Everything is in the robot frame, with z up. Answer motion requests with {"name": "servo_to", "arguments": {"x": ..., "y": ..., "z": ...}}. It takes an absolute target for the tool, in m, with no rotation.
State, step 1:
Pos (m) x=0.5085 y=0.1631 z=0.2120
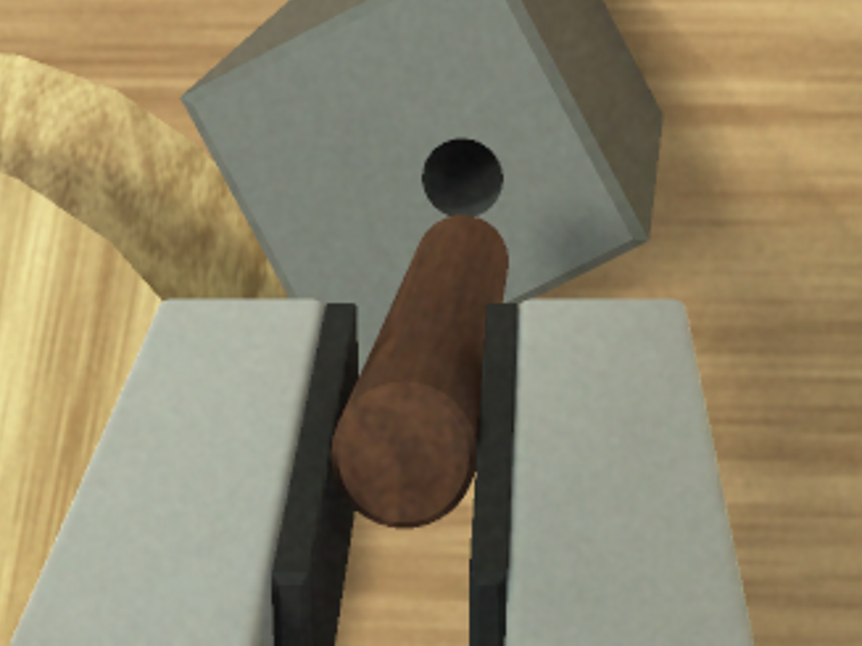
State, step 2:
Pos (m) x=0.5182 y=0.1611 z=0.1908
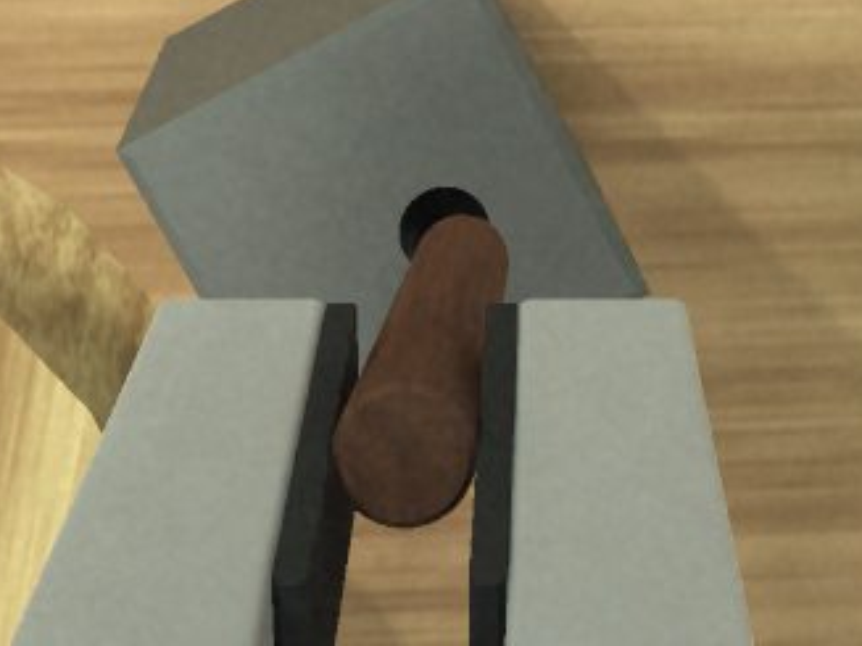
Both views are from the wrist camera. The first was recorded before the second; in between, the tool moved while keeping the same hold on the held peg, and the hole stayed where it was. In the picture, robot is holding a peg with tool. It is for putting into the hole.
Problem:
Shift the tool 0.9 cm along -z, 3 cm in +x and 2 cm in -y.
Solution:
{"name": "servo_to", "arguments": {"x": 0.5482, "y": 0.1411, "z": 0.1818}}
